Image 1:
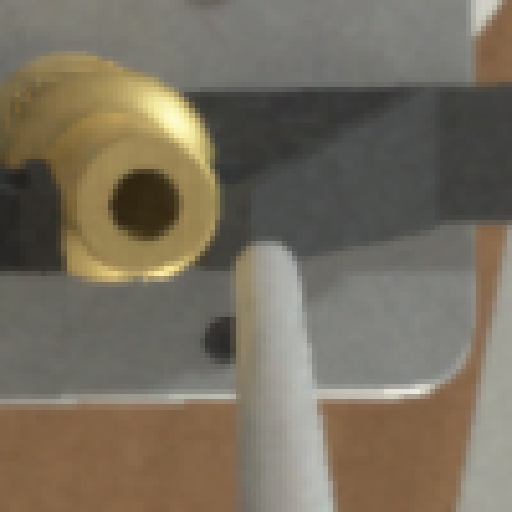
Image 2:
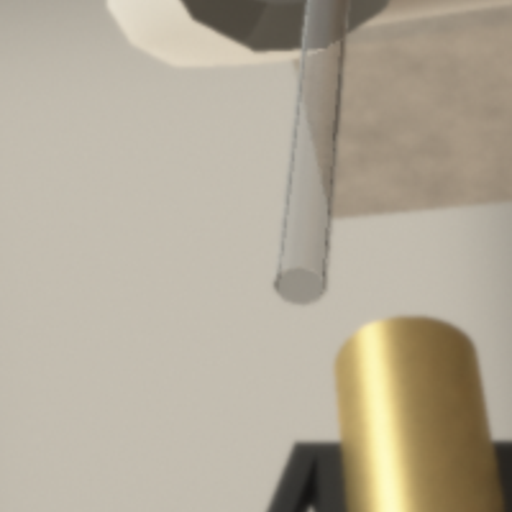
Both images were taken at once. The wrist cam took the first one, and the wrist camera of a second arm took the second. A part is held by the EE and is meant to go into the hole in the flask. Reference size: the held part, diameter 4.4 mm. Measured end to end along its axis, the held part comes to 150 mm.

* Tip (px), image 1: (265, 272)
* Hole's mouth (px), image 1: (145, 204)
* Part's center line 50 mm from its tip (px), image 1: (275, 399)
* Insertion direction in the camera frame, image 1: [0.02, -0.11, 0.99]
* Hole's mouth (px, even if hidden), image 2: (405, 361)
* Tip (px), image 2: (300, 286)
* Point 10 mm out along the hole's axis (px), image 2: (393, 269)
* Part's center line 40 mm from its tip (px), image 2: (326, 21)
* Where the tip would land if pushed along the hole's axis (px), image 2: (307, 396)
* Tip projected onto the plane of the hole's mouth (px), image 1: (244, 257)

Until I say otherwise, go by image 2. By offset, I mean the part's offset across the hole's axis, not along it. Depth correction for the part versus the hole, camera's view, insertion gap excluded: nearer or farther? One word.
nearer

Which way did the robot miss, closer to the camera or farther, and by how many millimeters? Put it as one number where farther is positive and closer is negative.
+3.1 mm

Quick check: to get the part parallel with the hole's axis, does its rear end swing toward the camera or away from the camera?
Toward
